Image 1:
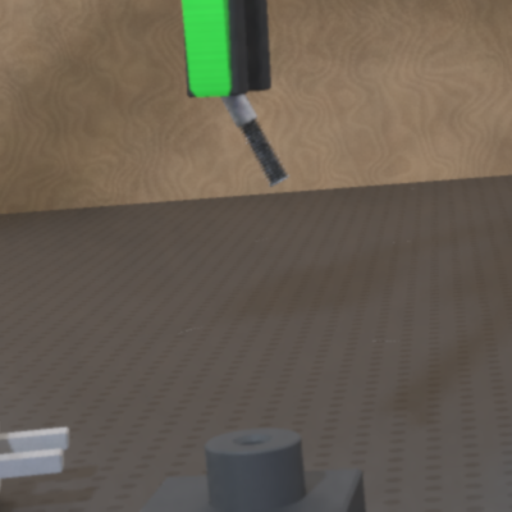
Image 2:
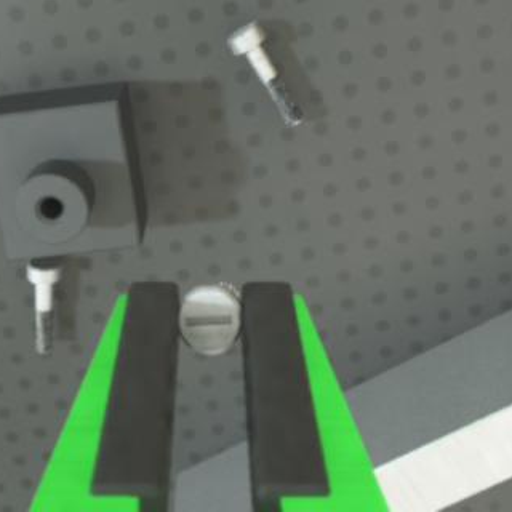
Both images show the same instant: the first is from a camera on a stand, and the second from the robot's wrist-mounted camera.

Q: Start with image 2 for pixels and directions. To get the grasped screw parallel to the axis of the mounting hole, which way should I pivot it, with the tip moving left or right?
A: Left
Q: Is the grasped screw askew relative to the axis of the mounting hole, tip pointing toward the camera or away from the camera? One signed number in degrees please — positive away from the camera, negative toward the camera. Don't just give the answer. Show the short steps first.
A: Tip at x=225, y=295
20 mm back along its center line: x=214, y=312
If it were straight, that would be at x=227, y=363
The difference has a component of 41.1 px toward the camera
At about 5.76 px/mm, that's 41.1 / 5.76 = 7.1 mm
Its tail end leans asin(7.1 / 20) = 21° that way, so its tip points away from the camera
Final answer: 21
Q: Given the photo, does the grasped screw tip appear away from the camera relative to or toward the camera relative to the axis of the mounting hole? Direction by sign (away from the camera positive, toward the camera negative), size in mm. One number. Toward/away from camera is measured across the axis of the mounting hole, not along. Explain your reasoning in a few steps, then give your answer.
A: Image 2: tip at x=225, y=295, mounting hole at x=50, y=210
Image 1: tip at x=279, y=181, mounting hole at x=252, y=439
Let g be the gap along the axis, d the offset away from image 2's camera, and s the offset to the right in image 2
s ≈ 38.7 mm
In image 2 it looks 0.2 mm out along the axis: 0.45 g + 0.87 d - 0.22 s = 0.2
In image 1 it looks 51.5 mm out along the axis: 0.97 g - 0.12 d + 0.19 s = 51.5
Solving: g = 43.9 mm, d = -12.7 mm
Final answer: -12.7
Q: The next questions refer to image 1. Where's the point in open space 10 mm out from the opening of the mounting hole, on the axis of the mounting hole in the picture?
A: x=248, y=385
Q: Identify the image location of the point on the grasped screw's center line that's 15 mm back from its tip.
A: x=245, y=118
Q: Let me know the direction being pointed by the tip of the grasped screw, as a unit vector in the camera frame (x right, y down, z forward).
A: [0.48, 0.88, -0.02]
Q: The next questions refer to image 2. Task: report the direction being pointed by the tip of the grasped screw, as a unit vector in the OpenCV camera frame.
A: [0.10, 0.10, 0.99]
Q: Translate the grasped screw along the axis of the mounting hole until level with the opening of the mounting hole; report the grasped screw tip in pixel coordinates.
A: x=221, y=200
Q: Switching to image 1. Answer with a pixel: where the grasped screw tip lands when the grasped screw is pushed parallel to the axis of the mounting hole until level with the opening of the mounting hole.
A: x=297, y=390
